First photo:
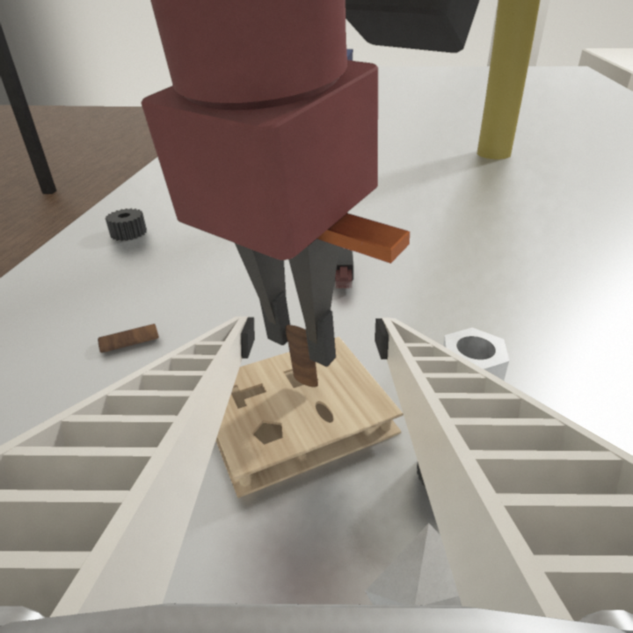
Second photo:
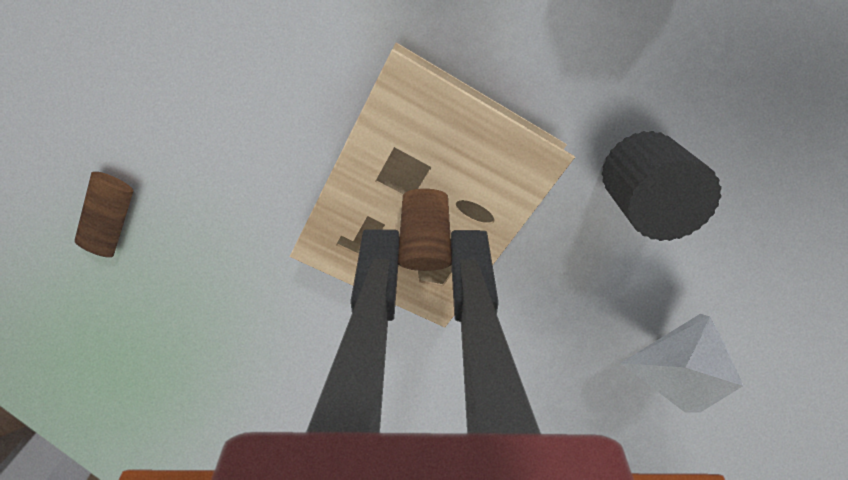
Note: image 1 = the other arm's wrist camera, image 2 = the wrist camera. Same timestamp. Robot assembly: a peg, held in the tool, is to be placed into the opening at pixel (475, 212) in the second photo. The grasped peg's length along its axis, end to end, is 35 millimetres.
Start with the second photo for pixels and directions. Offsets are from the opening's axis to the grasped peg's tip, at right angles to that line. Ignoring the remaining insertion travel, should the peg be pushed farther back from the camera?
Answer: Yes.
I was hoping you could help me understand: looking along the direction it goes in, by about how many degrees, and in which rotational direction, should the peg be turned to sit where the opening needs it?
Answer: 29° clockwise
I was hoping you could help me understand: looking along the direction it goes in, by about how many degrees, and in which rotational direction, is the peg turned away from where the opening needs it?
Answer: 29° counterclockwise
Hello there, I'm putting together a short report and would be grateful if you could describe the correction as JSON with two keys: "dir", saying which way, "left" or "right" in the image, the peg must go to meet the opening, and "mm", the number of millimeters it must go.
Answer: {"dir": "right", "mm": 17}
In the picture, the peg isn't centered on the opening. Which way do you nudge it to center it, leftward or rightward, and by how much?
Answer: Rightward, 17 mm
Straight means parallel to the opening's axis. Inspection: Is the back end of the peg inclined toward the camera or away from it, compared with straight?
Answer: The back end is inclined 8° away from the camera.
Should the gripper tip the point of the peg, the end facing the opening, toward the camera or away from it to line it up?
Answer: Away from it
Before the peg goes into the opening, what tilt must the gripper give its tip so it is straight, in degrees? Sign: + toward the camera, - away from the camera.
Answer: -8°
